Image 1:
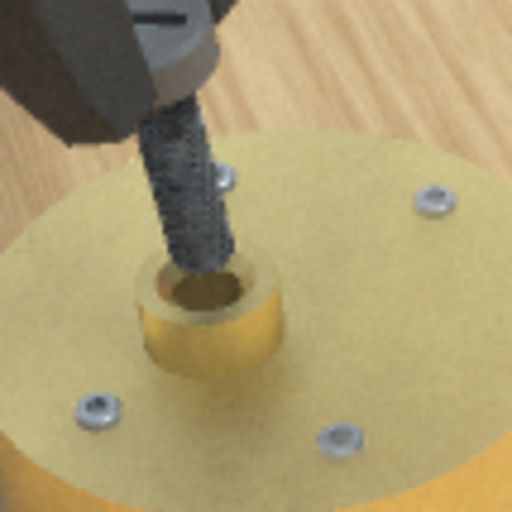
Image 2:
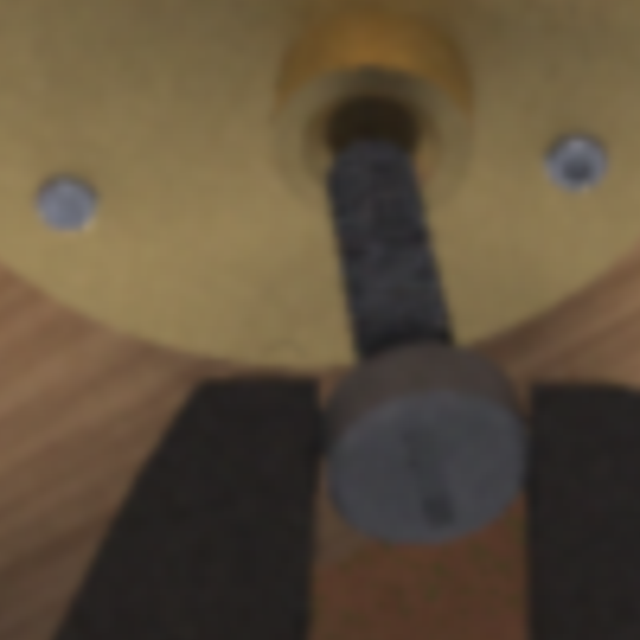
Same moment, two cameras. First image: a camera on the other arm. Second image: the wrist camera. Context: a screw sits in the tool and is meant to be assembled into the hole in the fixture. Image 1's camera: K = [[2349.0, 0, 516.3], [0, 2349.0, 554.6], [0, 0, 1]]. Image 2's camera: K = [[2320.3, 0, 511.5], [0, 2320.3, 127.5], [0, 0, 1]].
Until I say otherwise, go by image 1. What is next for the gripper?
Tilt the screw's back end 4° right and 8° away from the camera, pivoting on its leading end. Then push it straight in.
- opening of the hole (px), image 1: (206,278)
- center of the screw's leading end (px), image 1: (202,252)
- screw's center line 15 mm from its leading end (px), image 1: (170,130)
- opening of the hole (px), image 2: (371,148)
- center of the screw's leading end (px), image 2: (370,176)
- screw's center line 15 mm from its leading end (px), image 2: (401,329)
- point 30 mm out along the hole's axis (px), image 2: (353,476)
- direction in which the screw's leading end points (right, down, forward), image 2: [-0.17, -0.58, 0.80]
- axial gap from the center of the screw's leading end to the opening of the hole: 3.1 mm
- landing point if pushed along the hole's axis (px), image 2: (371,147)
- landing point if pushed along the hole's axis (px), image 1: (207,278)
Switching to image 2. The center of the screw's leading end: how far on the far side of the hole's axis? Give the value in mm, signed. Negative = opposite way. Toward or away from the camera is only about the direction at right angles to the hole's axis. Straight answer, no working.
-0.1
